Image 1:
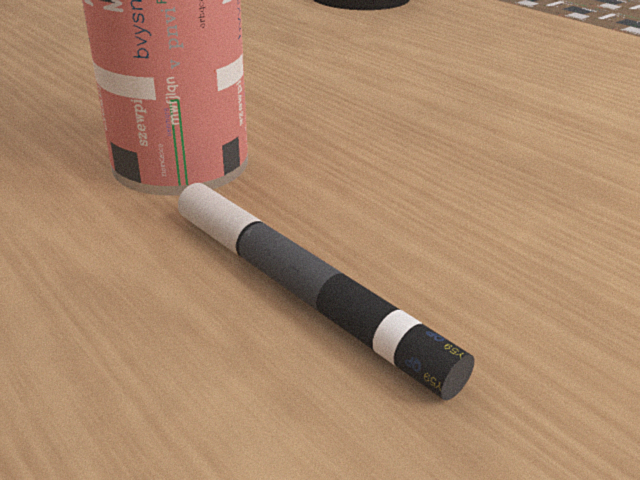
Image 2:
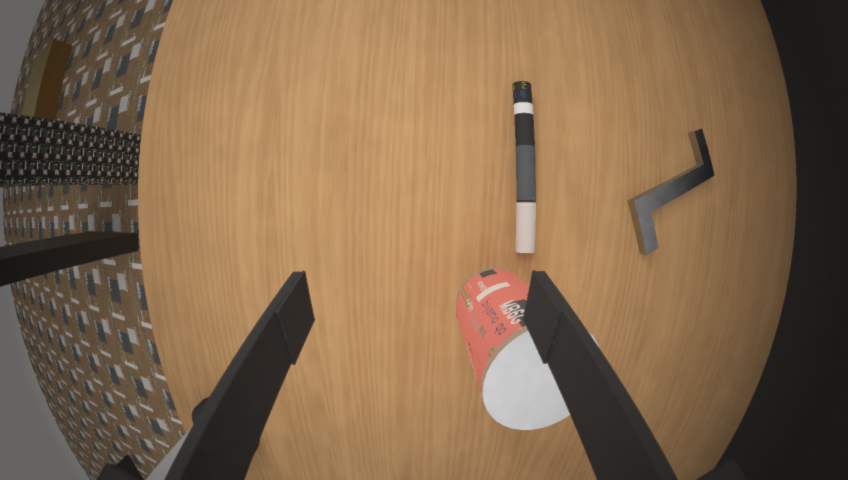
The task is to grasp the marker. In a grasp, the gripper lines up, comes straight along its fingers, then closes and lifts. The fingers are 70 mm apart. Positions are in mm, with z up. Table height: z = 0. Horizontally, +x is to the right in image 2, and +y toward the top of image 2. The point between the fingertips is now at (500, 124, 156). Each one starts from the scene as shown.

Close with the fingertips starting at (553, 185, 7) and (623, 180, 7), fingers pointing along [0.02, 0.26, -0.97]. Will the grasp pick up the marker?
Yes.

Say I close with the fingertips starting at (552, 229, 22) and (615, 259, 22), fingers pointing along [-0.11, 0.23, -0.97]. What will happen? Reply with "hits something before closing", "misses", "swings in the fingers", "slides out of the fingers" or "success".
misses

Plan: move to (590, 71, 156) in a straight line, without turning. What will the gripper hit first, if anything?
Nothing
